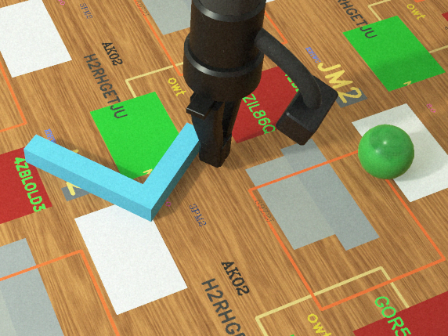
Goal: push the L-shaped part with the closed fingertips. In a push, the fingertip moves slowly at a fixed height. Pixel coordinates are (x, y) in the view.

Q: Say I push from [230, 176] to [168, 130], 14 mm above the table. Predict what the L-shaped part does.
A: It slides, and turns counterclockwise by about 25° (seen from above).

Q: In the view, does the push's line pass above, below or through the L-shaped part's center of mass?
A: Above it

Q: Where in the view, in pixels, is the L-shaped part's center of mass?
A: [123, 171]

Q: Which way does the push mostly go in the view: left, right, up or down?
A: left
